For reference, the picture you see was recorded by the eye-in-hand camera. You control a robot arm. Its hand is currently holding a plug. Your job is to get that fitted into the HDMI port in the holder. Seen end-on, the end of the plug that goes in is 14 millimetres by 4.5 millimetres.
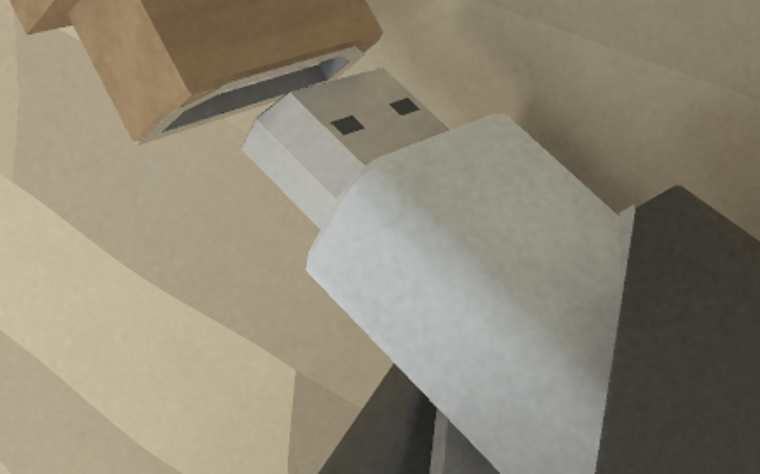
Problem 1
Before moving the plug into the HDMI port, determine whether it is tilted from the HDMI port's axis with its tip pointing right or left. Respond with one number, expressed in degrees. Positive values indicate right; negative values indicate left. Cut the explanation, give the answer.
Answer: -15

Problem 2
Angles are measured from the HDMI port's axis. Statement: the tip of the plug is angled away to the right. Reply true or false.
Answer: false

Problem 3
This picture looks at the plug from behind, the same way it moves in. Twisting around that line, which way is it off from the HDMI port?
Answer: Clockwise.

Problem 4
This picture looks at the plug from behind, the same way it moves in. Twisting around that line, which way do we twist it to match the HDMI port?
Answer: Counterclockwise.

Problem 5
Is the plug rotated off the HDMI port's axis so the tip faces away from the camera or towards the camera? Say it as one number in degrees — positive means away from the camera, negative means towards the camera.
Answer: 15

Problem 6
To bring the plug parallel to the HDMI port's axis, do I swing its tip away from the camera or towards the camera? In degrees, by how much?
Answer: Towards, 15°

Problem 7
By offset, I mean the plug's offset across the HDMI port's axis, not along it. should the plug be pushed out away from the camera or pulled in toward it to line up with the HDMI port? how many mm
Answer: pulled in toward the camera, 2.3 mm

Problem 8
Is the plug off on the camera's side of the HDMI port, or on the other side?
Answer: the other side

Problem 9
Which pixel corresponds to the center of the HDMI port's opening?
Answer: (268, 87)

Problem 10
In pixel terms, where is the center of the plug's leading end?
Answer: (323, 100)

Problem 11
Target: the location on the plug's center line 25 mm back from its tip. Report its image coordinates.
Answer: (577, 345)

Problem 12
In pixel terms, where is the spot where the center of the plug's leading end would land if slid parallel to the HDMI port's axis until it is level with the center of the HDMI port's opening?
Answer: (309, 74)
